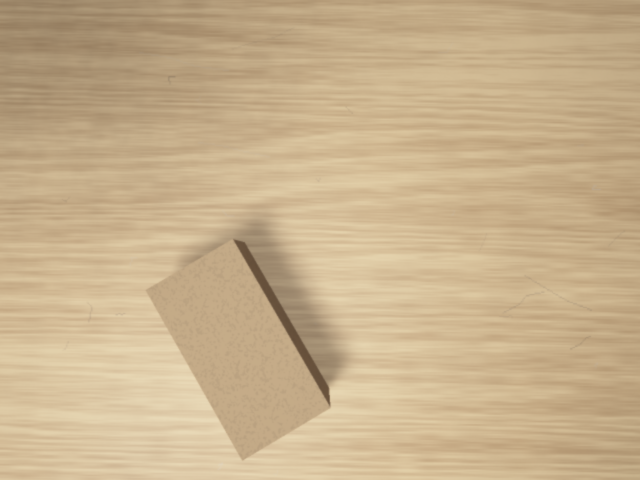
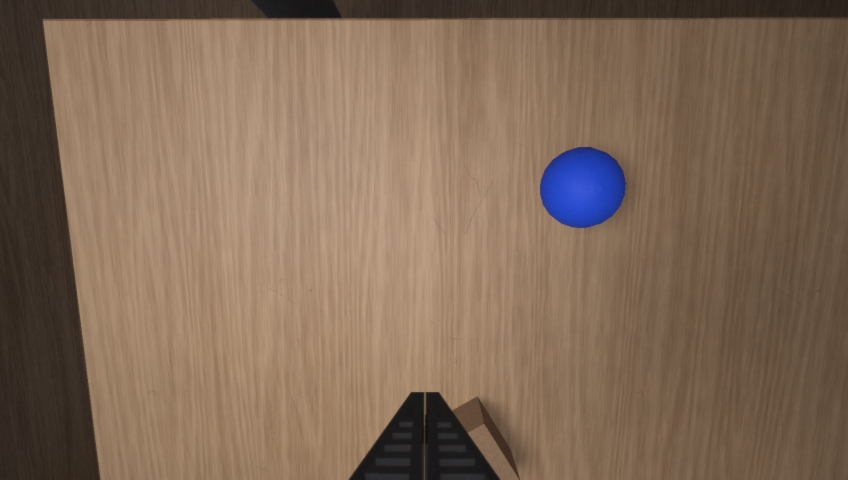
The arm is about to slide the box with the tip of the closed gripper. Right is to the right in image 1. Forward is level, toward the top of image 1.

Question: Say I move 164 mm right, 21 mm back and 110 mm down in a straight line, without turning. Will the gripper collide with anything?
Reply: No.
